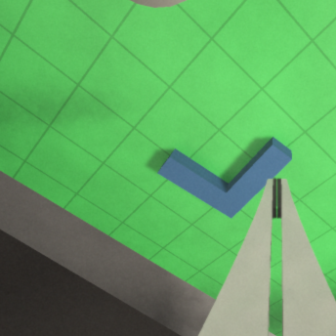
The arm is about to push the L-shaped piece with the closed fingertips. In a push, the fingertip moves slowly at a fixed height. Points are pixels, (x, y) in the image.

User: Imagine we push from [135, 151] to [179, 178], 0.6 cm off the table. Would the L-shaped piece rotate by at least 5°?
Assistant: Yes
